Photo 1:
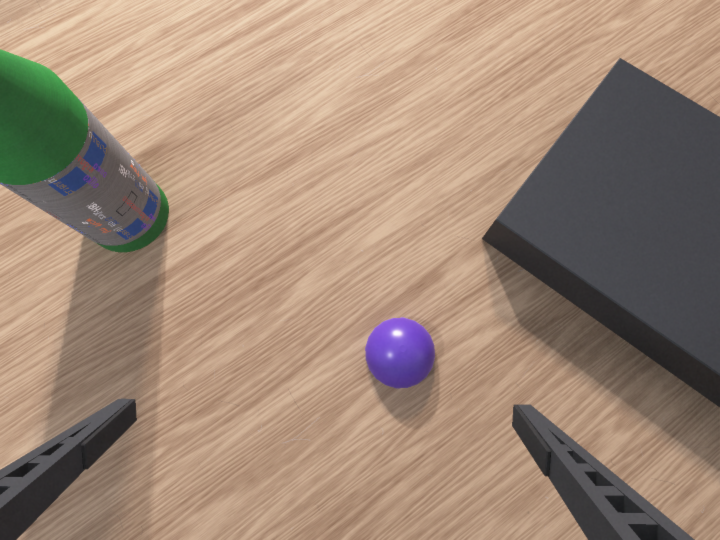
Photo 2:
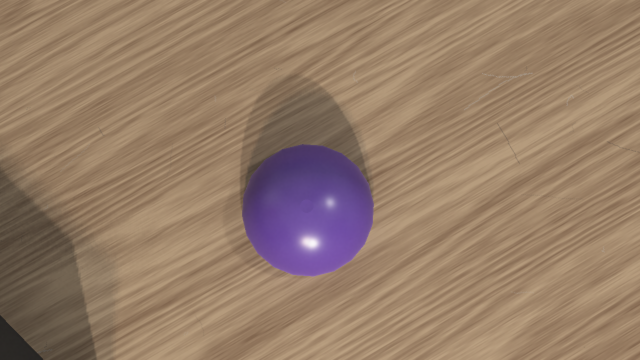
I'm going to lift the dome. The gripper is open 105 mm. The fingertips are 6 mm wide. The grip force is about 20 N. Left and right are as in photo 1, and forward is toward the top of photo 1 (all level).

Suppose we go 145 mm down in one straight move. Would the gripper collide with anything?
No
